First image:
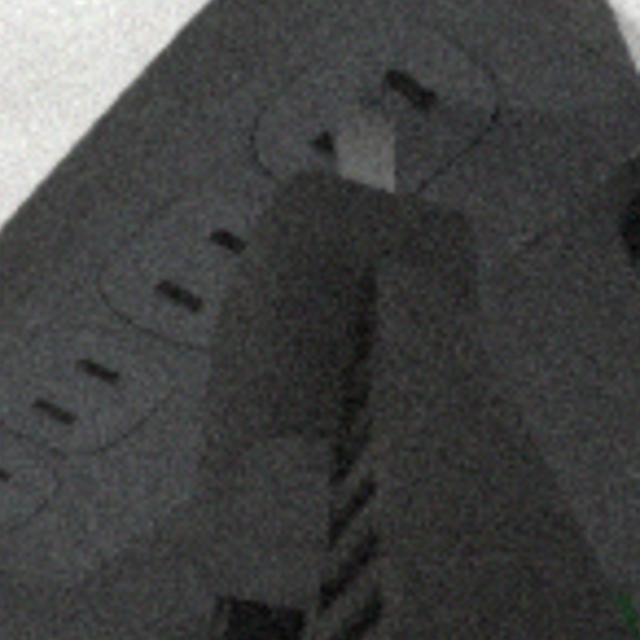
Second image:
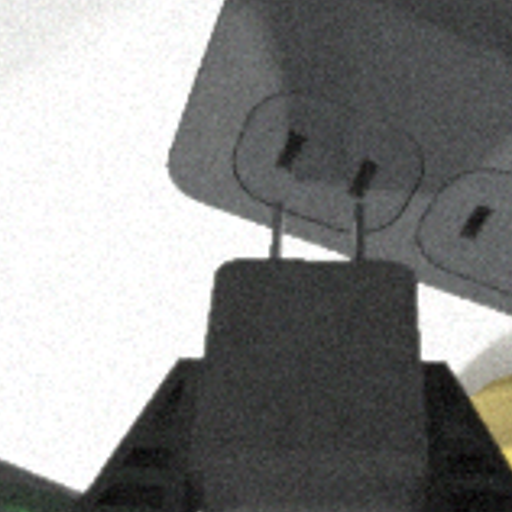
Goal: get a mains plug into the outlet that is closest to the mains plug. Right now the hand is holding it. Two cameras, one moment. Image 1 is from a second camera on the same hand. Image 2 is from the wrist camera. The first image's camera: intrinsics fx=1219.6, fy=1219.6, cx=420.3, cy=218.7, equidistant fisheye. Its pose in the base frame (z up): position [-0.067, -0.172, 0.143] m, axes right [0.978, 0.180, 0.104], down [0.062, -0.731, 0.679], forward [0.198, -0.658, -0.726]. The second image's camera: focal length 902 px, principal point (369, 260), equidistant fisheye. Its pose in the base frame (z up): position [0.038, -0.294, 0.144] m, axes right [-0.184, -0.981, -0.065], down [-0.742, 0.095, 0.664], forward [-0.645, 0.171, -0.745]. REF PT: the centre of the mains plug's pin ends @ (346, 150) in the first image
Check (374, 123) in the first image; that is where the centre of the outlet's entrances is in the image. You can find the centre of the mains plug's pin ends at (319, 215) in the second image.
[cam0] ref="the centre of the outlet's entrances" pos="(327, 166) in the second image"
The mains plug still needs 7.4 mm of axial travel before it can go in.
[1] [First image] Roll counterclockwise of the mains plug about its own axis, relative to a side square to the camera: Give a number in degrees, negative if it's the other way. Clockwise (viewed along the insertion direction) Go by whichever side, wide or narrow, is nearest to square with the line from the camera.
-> -19
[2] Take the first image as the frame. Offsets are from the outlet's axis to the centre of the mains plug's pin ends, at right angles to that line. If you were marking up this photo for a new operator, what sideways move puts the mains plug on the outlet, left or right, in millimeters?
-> Right, 3.8 mm
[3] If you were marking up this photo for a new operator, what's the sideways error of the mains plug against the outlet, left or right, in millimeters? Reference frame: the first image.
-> Left, 3.8 mm
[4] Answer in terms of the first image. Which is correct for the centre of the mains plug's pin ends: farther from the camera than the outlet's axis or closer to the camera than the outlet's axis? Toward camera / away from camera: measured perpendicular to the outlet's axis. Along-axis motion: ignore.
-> Closer
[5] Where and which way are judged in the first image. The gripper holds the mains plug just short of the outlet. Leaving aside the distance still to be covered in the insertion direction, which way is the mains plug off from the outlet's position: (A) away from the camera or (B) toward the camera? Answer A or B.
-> B
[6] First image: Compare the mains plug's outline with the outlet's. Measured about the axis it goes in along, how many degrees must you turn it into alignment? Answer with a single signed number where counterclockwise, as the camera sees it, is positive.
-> -21 degrees
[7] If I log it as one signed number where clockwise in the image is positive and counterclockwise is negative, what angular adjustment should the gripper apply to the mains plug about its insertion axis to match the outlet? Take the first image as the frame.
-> 21°
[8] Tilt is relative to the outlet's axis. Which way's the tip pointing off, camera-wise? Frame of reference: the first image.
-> Toward the camera.
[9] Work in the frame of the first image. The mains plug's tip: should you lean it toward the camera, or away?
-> away
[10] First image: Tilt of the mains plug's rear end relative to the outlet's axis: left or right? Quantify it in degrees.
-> 5° left
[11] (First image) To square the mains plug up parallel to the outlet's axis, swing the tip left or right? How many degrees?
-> 5° left
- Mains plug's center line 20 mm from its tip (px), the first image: (340, 277)
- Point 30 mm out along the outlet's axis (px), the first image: (396, 300)
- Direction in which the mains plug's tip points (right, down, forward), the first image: [-0.01, -0.72, 0.70]
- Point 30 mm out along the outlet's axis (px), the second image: (305, 292)
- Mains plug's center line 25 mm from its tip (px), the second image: (314, 335)
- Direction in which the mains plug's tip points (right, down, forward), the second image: [-0.01, -0.72, 0.70]
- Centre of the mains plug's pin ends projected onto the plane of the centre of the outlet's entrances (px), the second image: (324, 187)
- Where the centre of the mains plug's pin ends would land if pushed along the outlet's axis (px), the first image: (342, 111)
